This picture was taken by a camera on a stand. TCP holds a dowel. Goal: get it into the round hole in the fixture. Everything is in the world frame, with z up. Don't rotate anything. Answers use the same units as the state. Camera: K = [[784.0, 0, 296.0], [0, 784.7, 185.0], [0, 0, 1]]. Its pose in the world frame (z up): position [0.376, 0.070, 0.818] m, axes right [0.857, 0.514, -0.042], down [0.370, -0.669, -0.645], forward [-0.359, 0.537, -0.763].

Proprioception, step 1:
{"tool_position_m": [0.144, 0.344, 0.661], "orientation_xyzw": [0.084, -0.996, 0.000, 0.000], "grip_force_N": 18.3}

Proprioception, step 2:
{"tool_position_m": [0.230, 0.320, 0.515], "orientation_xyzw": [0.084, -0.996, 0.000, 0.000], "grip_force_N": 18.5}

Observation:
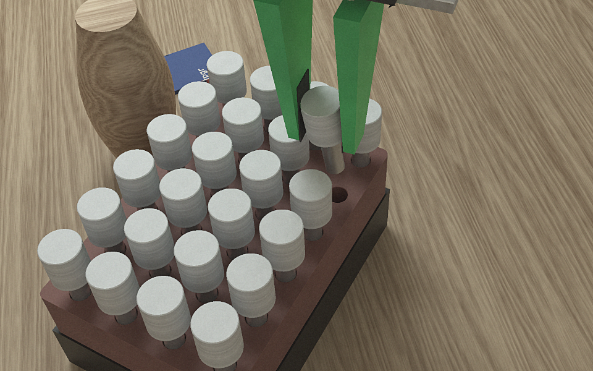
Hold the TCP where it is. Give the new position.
[0.230, 0.320, 0.515]

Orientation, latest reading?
[0.084, -0.996, 0.000, 0.000]

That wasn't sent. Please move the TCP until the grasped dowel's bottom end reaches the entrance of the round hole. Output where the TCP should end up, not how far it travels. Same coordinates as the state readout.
[0.232, 0.319, 0.495]
